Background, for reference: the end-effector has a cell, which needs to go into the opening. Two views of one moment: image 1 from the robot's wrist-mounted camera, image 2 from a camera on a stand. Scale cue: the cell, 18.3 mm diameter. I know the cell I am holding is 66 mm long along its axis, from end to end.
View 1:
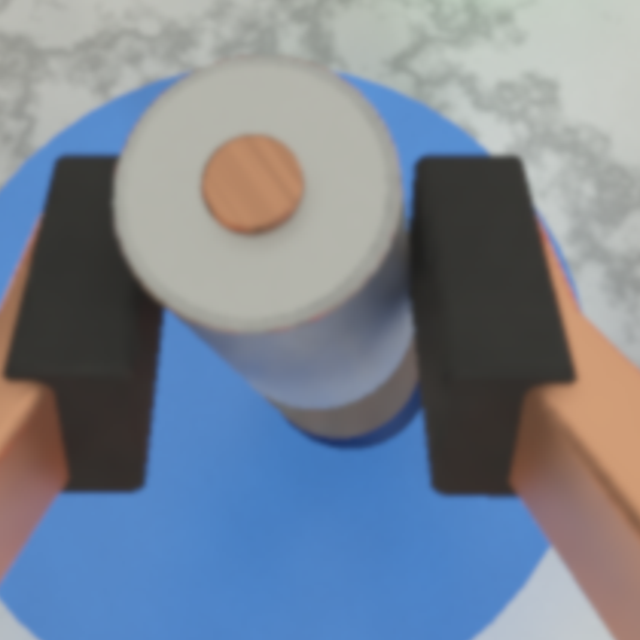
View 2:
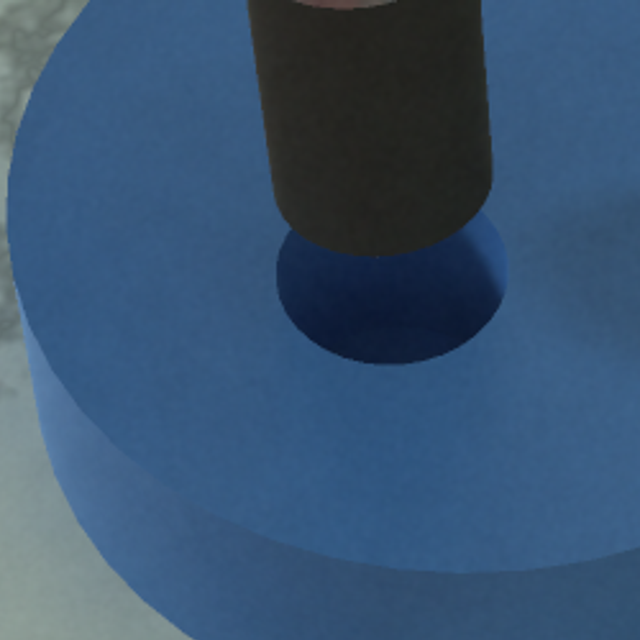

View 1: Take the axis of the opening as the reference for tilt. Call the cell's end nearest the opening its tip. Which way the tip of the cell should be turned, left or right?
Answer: It should be turned to the left.

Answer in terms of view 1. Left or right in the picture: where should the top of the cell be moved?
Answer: Right

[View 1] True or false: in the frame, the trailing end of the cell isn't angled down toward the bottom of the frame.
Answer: False

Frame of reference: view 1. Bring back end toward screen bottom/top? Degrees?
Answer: Toward screen top, 6°

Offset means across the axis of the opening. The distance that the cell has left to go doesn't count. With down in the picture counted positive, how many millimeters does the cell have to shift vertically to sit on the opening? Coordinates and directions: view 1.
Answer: -1.2 mm

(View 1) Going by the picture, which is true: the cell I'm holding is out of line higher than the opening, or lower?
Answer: lower

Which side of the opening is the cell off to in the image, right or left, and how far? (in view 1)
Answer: Left, 1.2 mm

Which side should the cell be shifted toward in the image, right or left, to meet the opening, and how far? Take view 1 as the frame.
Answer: Right, 1.2 mm
